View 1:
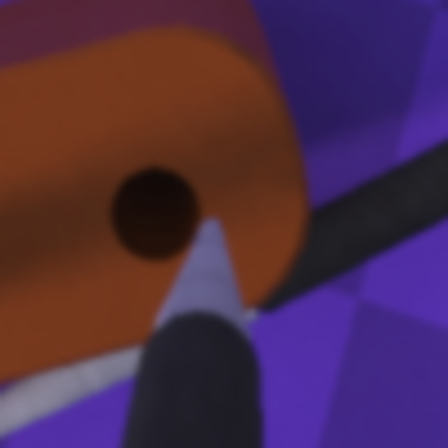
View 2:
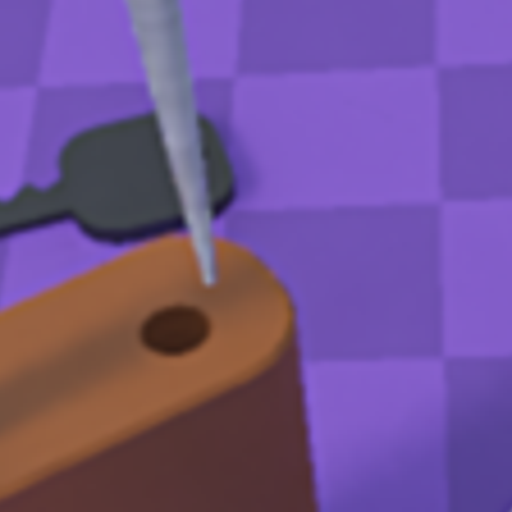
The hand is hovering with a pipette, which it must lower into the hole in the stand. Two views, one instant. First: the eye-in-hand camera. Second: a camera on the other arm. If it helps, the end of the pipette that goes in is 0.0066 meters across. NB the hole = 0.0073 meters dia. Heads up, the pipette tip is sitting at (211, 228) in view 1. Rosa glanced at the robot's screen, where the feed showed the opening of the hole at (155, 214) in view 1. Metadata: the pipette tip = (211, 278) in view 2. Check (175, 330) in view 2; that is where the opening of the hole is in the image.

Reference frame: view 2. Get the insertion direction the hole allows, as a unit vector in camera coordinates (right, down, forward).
[0.12, 0.72, 0.68]

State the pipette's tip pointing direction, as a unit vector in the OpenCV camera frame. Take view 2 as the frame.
[0.16, 0.75, 0.64]

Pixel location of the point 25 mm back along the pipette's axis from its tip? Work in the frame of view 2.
(169, 75)

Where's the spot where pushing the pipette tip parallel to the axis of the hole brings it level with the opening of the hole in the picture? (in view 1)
(210, 212)

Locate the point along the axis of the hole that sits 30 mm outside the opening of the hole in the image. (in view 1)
(153, 311)

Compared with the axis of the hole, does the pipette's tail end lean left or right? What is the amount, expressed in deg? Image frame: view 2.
Left, 2 degrees

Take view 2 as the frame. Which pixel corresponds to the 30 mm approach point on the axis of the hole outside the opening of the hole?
(136, 98)

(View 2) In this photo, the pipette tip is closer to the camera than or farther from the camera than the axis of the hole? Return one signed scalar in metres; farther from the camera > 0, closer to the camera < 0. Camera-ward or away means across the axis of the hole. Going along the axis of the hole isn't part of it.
0.0007

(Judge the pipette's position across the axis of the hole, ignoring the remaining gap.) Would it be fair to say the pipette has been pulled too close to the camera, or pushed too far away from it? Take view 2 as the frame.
pushed

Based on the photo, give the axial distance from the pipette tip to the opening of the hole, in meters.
0.0056 m

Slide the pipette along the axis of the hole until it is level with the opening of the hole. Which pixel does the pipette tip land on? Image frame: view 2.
(217, 318)

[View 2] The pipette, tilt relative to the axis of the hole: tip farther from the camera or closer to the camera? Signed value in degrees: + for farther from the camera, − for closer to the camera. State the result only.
-3
